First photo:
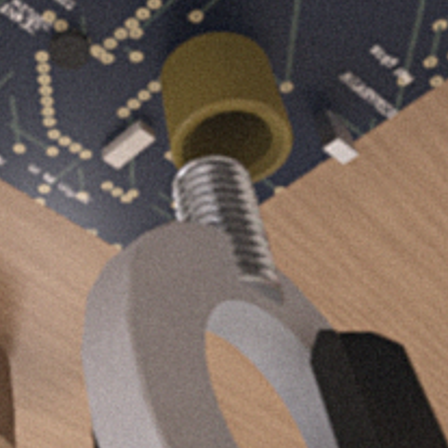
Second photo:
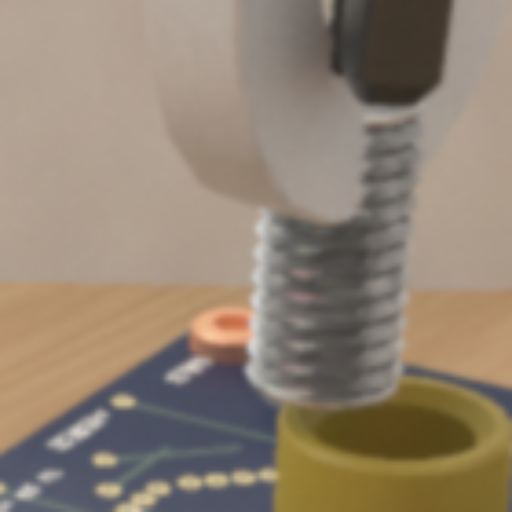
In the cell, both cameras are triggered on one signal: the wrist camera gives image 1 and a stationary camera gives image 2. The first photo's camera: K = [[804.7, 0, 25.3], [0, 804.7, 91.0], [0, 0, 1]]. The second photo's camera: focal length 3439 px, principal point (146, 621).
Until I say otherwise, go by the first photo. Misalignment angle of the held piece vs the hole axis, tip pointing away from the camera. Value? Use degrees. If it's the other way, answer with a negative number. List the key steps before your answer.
Tip at (210, 182)
30 mm back along its center line: (259, 395)
If it were straight, that would be at (255, 399)
The difference has a component of 3.4 px toward the camera
At about 5.54 px/mm, that's 3.4 / 5.54 = 0.6 mm
Its back end leans asin(0.6 / 30) = 1° that way, so its tip points away from the camera
Answer: +1

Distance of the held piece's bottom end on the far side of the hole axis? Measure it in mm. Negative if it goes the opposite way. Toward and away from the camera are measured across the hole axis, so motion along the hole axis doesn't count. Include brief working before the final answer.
The first photo: tip at (210, 182), hole at (232, 147)
The second photo: tip at (323, 381), hole at (396, 419)
Let g be the gap along the axis, d the offset away from the first photo's camera, and s the offset to the right in the first photo
s ≈ -3.5 mm
In the first photo it looks 3.7 mm out along the axis: 0.69 g + 0.72 d + 0.02 s = 3.7
In the second photo it looks 2.2 mm out along the axis: 0.92 g - 0.21 d - 0.34 s = 2.2
Solving: g = 1.9 mm, d = 3.4 mm
Answer: +3.4
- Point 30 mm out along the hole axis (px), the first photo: (283, 358)
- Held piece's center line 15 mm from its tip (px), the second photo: (341, 159)
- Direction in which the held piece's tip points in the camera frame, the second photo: [-0.05, 0.89, 0.46]
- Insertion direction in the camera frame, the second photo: [-0.02, 0.89, 0.46]
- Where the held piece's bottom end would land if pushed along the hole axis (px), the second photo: (322, 408)
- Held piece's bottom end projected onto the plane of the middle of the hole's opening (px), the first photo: (208, 172)

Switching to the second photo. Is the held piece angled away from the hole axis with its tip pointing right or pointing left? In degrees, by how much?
Left, 2 degrees

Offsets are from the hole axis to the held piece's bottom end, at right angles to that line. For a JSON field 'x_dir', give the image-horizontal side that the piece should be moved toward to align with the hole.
right
